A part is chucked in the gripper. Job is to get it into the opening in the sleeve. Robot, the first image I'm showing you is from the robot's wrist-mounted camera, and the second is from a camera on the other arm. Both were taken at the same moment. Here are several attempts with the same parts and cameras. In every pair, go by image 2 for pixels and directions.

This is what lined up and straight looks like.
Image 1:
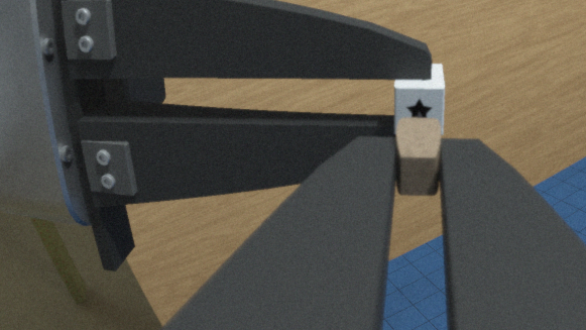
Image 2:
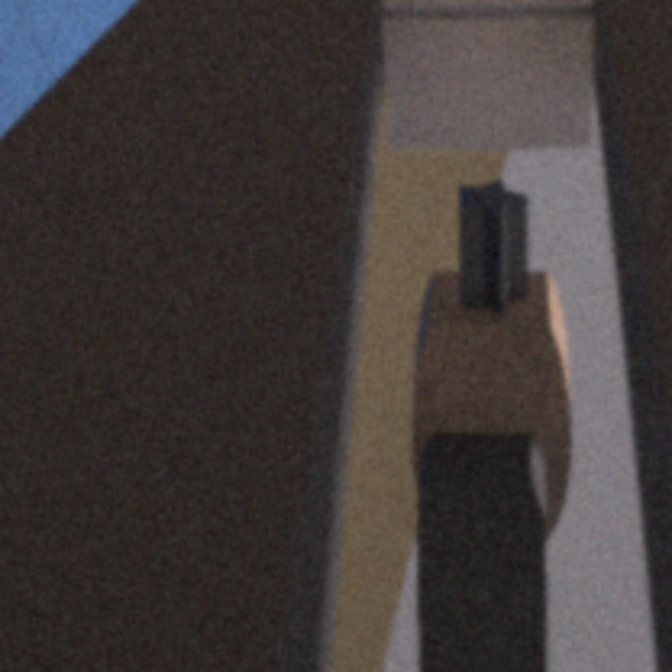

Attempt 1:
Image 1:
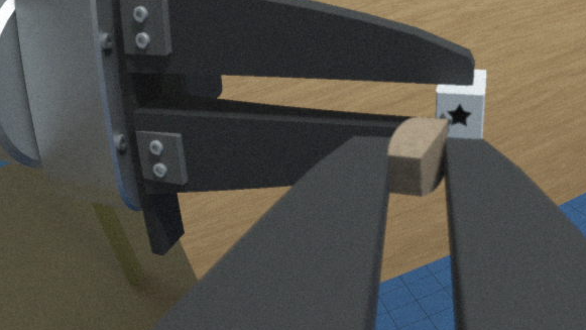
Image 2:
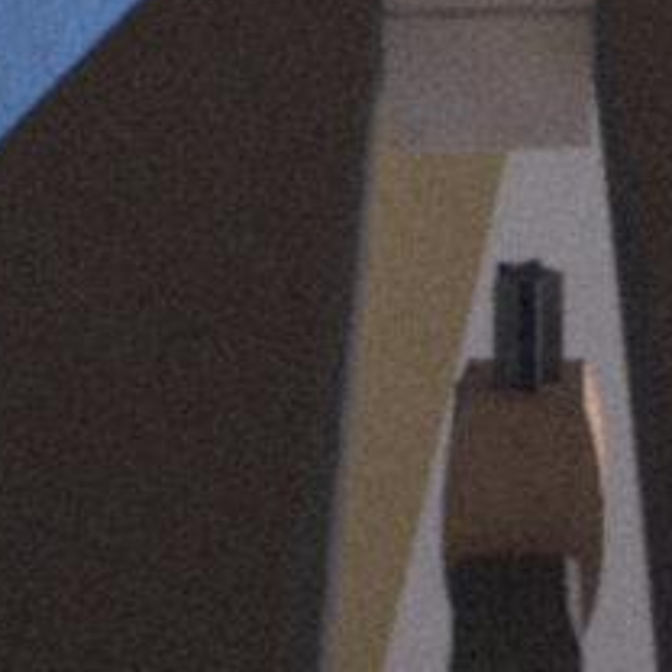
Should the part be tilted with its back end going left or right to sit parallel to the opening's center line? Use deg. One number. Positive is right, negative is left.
0
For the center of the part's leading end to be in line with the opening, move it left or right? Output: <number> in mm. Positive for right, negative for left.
-2.5
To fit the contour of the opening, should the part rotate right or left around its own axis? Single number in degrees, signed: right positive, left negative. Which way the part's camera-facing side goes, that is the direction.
3
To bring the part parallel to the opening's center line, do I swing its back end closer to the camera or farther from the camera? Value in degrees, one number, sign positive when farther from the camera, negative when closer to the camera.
9
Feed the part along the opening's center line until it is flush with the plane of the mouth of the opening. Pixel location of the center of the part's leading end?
[525, 129]
